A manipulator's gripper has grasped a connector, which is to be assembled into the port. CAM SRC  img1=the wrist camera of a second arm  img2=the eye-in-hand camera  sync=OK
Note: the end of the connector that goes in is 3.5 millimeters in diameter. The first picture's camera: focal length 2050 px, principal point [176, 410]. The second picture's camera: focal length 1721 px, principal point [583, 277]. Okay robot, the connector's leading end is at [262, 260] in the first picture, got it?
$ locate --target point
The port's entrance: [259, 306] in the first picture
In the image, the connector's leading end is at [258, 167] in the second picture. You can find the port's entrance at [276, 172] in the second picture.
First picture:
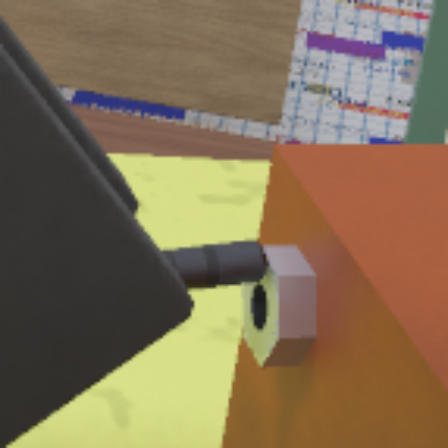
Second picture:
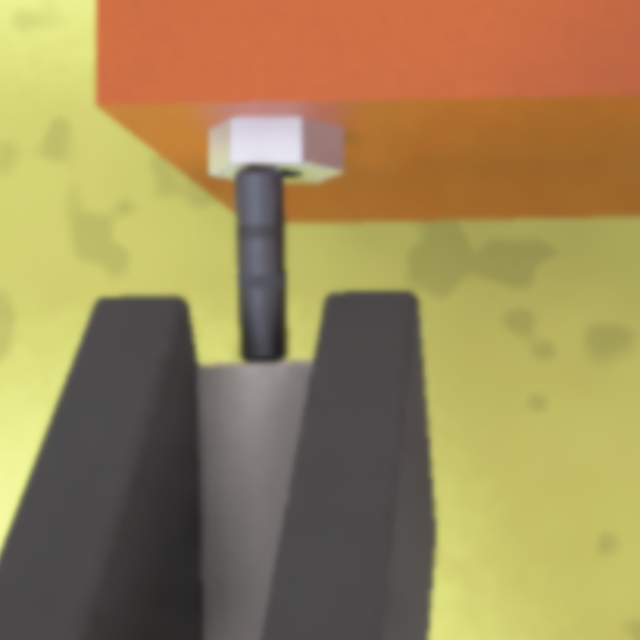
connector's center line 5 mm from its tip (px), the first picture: [203, 267]
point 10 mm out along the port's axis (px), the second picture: [276, 307]
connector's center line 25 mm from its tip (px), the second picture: [268, 517]
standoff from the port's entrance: 0.3 mm
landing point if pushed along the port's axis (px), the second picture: [258, 163]
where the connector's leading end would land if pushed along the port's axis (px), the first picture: [265, 259]
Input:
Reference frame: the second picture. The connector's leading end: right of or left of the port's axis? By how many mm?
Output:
left, 1.3 mm
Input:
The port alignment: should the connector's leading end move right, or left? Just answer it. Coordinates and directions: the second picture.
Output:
right
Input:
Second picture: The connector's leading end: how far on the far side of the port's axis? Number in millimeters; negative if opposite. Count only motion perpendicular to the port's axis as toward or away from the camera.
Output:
-3.9
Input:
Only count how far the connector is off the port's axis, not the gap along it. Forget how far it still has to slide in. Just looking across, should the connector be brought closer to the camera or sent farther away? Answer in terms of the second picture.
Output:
farther away
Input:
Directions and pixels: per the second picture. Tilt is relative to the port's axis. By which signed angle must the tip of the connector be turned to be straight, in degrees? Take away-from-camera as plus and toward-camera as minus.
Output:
+6.0°
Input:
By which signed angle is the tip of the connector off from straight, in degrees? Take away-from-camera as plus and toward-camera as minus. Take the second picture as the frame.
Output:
-6.0°
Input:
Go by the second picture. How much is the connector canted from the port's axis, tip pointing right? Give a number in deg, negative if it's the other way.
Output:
-1.4
